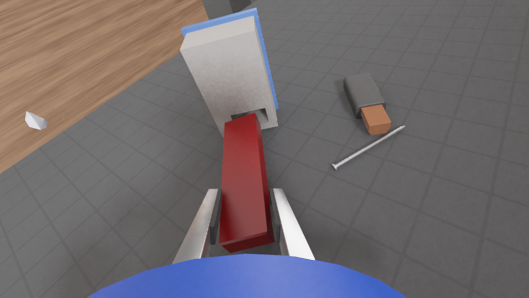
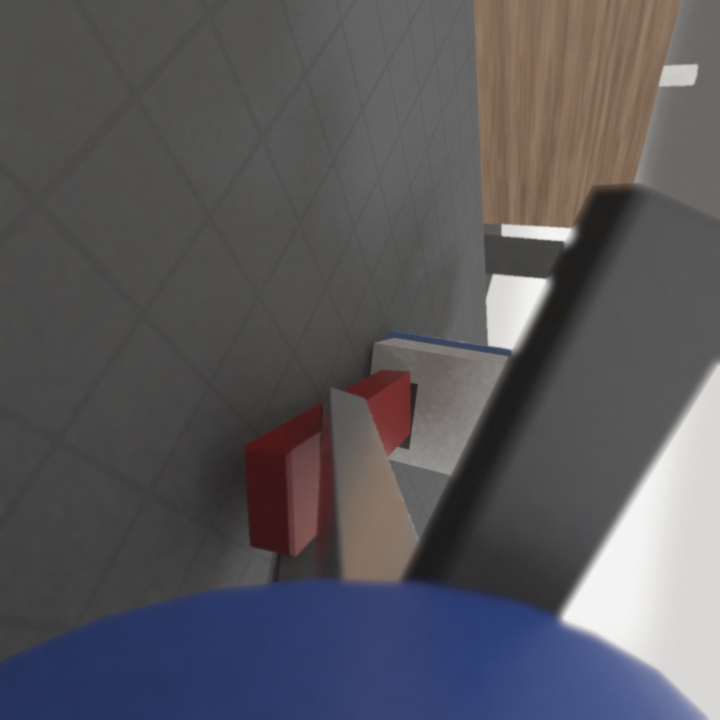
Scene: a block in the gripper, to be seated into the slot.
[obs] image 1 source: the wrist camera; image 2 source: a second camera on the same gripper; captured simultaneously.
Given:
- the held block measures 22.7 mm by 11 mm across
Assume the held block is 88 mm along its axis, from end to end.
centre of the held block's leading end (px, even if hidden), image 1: (242, 122)
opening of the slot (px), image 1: (250, 118)
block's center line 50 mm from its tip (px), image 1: (244, 177)
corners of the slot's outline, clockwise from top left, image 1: (230, 115), (265, 107), (269, 122), (236, 129)
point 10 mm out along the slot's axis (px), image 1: (250, 128)
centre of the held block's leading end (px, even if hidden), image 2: (396, 400)
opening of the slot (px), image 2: (396, 413)
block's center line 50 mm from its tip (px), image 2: (341, 443)
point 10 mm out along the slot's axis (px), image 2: (387, 419)
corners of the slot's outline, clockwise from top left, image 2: (383, 377), (418, 384), (409, 449), (375, 441)
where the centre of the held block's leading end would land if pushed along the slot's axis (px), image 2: (398, 399)
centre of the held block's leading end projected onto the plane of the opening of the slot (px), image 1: (242, 120)
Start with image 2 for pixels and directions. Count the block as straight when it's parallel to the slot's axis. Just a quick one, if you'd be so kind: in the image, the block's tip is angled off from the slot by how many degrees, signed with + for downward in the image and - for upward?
-2°
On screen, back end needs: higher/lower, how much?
Higher, 2°
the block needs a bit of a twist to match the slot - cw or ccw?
cw
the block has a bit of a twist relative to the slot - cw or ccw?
ccw
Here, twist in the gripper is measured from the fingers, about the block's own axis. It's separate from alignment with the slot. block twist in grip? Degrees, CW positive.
-23°
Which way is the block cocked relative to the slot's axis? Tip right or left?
left
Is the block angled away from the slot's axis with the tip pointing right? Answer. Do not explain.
no
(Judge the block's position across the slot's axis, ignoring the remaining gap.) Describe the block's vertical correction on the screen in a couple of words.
Move it down
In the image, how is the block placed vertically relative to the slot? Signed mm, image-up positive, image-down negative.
+5.4 mm
